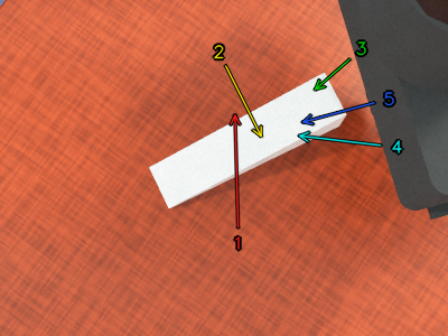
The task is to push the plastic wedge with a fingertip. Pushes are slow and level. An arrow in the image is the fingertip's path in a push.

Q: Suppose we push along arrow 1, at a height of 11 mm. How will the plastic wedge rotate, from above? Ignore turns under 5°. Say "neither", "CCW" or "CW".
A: CW
